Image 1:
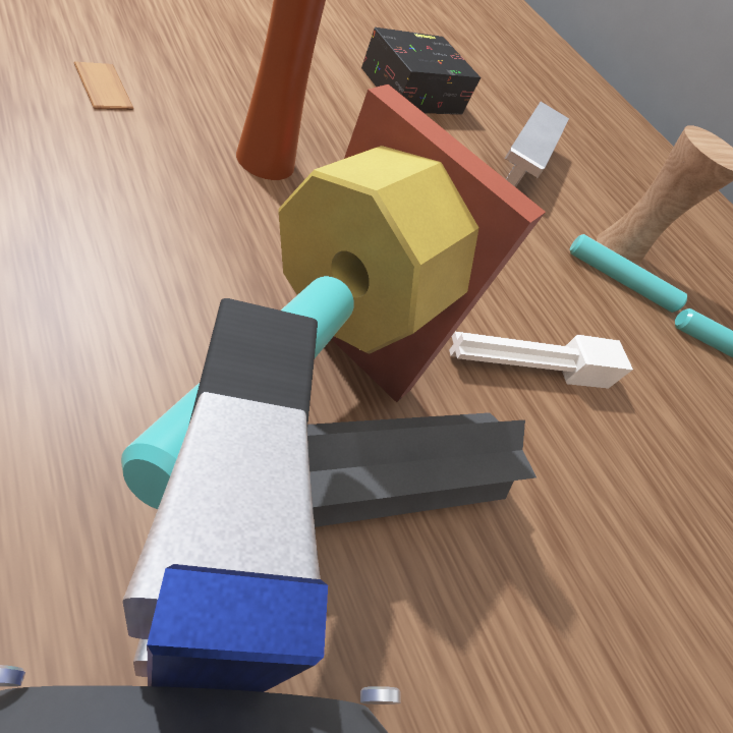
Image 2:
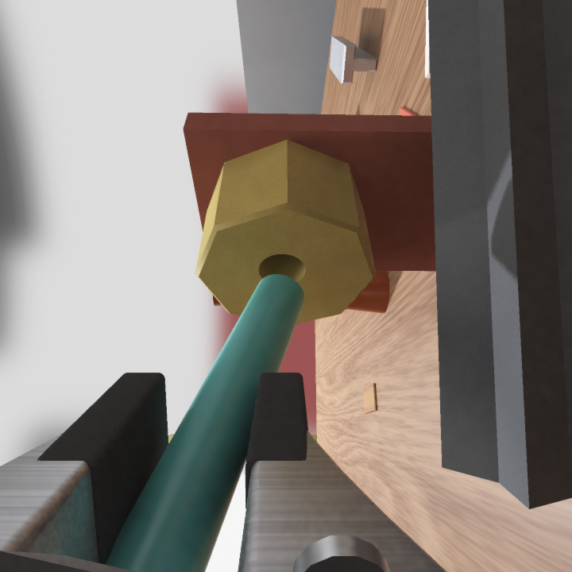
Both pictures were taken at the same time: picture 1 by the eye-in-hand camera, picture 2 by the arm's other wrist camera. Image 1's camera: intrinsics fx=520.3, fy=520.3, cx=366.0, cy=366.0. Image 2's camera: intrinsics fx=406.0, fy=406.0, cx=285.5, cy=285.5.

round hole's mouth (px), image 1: (349, 274)
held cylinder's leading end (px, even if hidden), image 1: (332, 298)
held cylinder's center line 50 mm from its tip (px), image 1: (238, 395)
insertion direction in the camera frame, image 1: [0.63, -0.48, 0.62]
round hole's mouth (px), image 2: (282, 270)
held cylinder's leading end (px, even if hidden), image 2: (282, 291)
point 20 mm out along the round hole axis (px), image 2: (281, 325)
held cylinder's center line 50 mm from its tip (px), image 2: (211, 446)
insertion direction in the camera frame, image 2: [0.00, -0.77, 0.64]
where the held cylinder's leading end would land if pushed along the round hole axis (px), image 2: (282, 262)
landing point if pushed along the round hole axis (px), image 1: (358, 282)
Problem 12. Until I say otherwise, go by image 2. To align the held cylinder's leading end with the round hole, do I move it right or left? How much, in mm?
0.0 mm
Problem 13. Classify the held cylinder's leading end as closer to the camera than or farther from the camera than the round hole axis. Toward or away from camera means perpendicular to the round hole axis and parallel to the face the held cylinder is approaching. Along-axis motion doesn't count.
closer
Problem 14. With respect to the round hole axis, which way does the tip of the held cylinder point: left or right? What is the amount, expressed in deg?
right, 15°
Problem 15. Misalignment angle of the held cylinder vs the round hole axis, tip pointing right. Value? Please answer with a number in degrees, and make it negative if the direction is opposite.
15
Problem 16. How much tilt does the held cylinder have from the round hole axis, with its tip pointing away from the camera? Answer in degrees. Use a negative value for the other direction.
16
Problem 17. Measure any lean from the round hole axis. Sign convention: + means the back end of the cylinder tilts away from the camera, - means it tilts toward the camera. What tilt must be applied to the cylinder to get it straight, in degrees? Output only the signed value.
+16
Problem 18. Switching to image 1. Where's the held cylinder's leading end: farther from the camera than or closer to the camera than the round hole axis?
closer
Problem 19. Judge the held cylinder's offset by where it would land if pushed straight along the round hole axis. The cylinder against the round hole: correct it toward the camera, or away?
away
